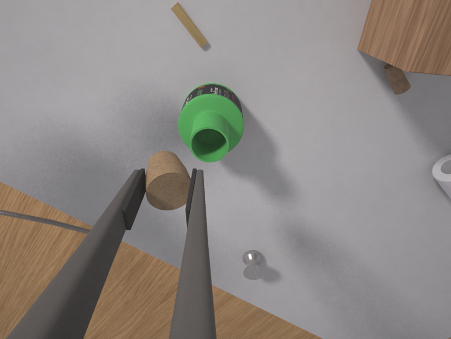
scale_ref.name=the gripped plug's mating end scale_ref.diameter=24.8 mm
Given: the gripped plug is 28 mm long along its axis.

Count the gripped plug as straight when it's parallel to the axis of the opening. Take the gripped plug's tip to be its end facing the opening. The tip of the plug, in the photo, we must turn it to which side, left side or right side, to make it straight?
right
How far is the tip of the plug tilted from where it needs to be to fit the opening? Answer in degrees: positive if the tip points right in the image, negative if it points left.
-17.2°
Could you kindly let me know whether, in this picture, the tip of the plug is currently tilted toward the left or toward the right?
The tip is tilted toward the left.
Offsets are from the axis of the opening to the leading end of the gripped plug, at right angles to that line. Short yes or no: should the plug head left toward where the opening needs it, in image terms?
No
